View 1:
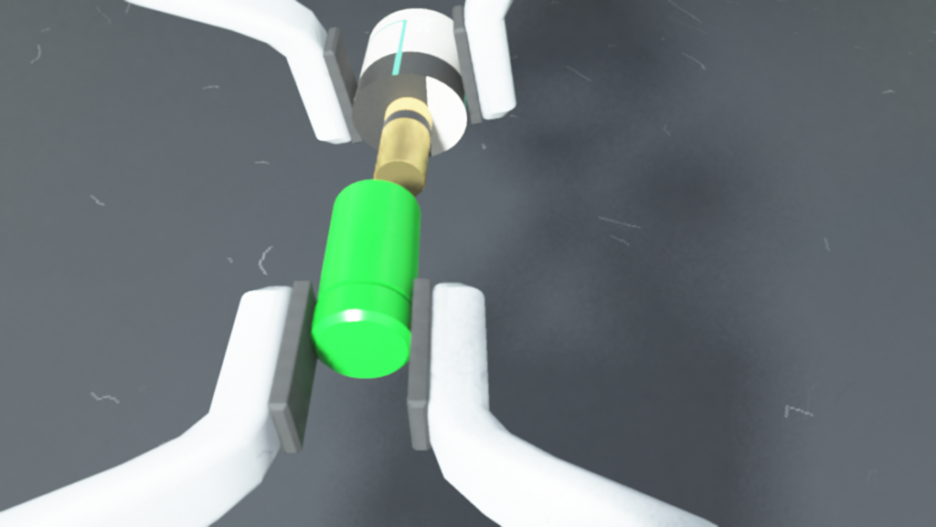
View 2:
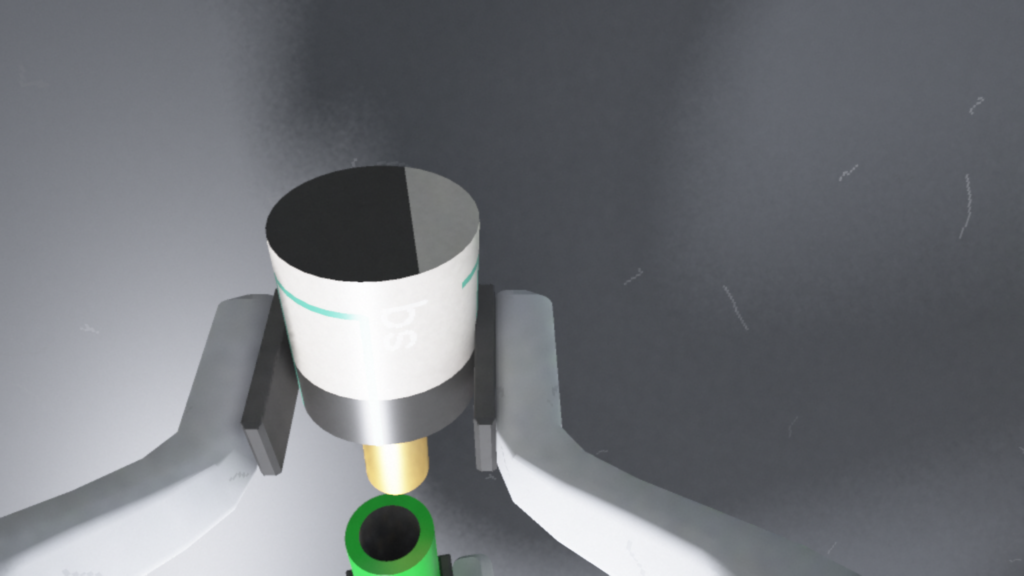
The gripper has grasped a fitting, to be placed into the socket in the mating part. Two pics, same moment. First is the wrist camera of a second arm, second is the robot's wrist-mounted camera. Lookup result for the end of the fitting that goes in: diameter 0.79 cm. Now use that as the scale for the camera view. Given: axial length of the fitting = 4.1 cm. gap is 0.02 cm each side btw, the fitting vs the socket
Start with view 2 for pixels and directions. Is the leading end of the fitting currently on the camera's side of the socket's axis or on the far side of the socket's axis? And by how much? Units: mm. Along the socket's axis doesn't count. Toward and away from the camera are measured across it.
Far side, 3 mm
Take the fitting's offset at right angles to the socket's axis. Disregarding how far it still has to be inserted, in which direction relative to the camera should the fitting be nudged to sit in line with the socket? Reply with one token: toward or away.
toward
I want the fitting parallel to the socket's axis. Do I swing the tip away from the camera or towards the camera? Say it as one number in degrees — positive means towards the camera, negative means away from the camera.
0
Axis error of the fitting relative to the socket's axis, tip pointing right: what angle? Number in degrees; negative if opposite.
-2
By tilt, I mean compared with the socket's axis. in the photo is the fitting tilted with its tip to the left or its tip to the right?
left
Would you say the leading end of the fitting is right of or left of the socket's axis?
Right
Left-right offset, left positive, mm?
-3 mm
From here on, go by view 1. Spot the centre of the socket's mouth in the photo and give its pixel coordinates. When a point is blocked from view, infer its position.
(377, 214)
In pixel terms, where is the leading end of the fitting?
(399, 181)
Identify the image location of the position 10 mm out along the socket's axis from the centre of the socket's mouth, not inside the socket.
(382, 170)
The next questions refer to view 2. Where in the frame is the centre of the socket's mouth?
(389, 532)
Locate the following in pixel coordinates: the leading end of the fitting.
(397, 468)
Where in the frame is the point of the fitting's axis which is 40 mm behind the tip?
(375, 229)
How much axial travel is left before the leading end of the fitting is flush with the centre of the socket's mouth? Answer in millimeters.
11 mm
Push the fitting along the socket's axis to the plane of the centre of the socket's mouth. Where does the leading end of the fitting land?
(404, 511)
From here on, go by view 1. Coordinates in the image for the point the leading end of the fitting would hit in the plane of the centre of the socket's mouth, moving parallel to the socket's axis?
(395, 229)
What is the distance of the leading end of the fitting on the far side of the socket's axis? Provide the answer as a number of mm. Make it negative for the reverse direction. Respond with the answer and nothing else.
+2
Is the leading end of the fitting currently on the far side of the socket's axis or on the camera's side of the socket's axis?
Far side
